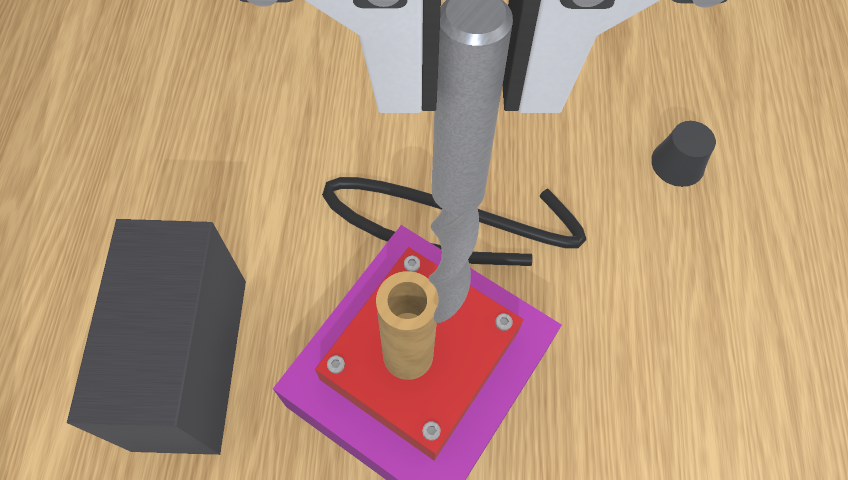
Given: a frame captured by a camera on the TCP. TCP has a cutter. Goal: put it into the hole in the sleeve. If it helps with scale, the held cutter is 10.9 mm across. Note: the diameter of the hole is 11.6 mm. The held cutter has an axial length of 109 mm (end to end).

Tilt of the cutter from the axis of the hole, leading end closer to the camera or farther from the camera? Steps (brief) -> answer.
If it were straight, the cutter would be seen about 20° from end-on
It's seen about 23° from end-on
Its tail end leans 23 - 20 = 3° farther from the camera, so its leading end points closer to the camera
Answer: Closer
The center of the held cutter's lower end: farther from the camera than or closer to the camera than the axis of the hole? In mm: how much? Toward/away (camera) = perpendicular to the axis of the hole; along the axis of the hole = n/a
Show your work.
Leading end at (446, 307), hole at (407, 300)
Gap along the axis ≈ 7.2 mm
Pushed straight in, it lands at (445, 315)
Its miss has a component of 13.7 px closer to the camera
Scale that way ≈ 3.25 px/mm
Offset = 13.7 / 3.25 = 4.2 mm
Answer: Closer, 4.2 mm
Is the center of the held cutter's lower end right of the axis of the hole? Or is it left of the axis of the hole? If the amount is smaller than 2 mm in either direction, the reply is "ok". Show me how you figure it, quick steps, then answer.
Leading end at (446, 307), hole at (407, 300)
Gap along the axis ≈ 7.2 mm
Pushed straight in, it lands at (445, 315)
Its miss has a component of 38.9 px right
Scale that way ≈ 3.44 px/mm
Offset = 38.9 / 3.44 = 11.3 mm
Answer: Right
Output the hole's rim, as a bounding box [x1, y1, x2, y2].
[387, 281, 427, 318]
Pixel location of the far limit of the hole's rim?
(408, 281)
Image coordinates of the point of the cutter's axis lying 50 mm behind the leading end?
(455, 217)
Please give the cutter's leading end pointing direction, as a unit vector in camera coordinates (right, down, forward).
[-0.01, 0.47, 0.88]
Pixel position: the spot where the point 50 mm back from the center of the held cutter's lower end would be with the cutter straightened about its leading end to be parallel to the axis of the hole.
(456, 227)
